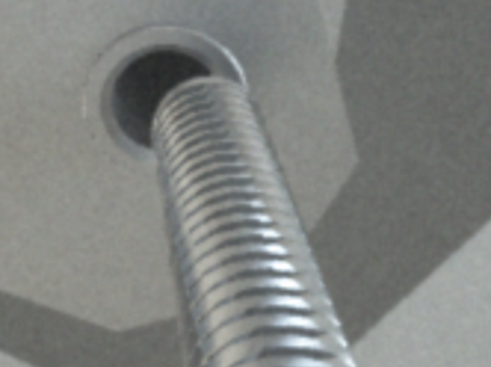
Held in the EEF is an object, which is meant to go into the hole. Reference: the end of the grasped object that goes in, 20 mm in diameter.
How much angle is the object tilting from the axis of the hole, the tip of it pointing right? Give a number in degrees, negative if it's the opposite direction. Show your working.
Tip at (206, 125)
50 mm back along its center line: (251, 302)
If it were straight, that would be at (215, 304)
The difference has a component of 35.4 px right
At about 7.7 px/mm, that's 35.4 / 7.7 = 4.6 mm
Its rear end leans asin(4.6 / 50) = 5° that way, so its tip points left
Answer: -5
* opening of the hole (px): (165, 107)
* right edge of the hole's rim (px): (221, 106)
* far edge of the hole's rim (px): (167, 156)
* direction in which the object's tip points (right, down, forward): [-0.07, -0.60, 0.79]
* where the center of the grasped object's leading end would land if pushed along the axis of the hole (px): (205, 105)
